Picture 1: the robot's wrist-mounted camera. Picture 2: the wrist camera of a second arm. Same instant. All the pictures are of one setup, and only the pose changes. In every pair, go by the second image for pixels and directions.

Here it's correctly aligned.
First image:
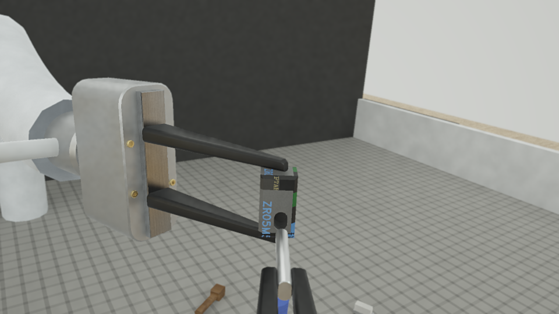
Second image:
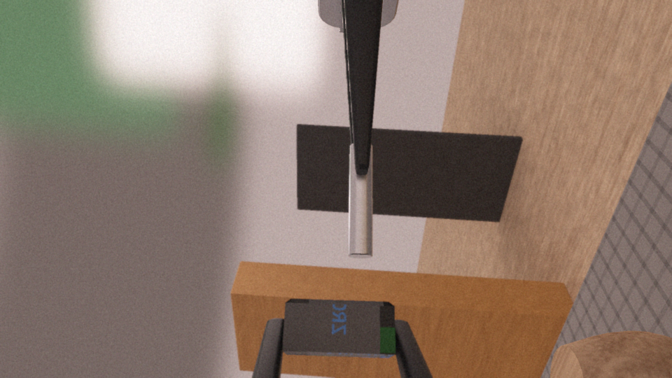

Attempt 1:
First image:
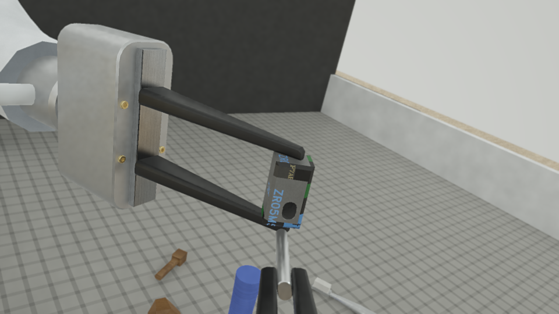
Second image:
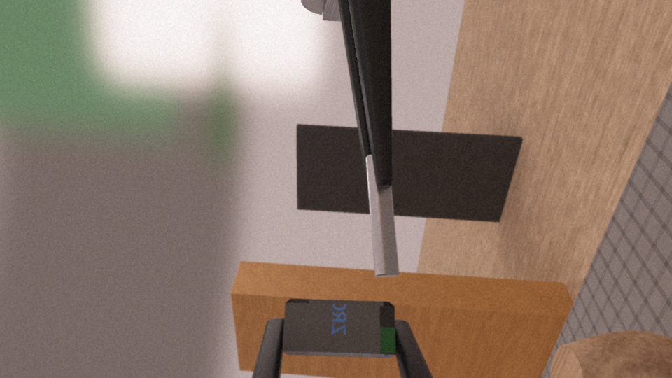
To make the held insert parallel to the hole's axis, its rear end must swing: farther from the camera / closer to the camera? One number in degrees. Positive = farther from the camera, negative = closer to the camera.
5
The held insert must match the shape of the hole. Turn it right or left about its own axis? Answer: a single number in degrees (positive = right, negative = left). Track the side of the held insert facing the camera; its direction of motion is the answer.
-17
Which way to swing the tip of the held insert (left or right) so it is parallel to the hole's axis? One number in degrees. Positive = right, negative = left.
-4
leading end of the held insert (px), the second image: x=387, y=276

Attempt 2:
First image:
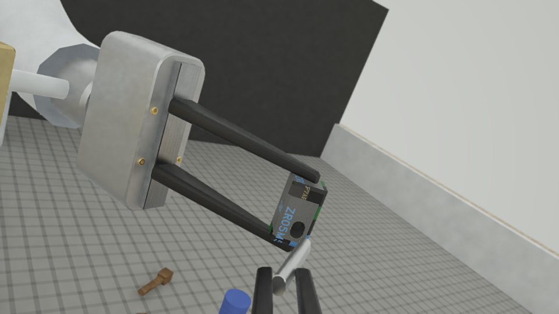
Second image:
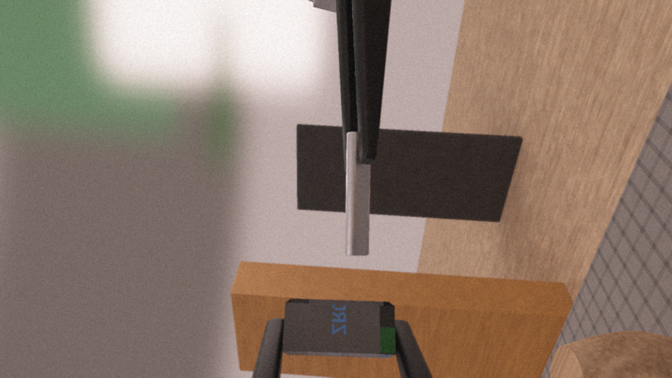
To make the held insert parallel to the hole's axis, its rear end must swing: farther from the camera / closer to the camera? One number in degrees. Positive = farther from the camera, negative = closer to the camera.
21
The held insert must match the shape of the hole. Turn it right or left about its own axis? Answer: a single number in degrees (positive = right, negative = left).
-17
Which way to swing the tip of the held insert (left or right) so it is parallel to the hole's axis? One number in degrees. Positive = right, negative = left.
0
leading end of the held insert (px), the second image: x=357, y=255
